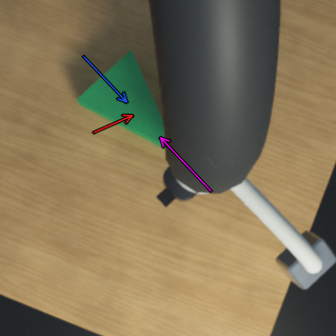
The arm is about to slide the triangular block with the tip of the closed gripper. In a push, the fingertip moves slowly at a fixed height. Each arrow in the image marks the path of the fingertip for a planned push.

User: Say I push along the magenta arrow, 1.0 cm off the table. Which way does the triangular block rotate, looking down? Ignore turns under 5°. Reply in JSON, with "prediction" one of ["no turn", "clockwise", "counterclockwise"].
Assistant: {"prediction": "no turn"}
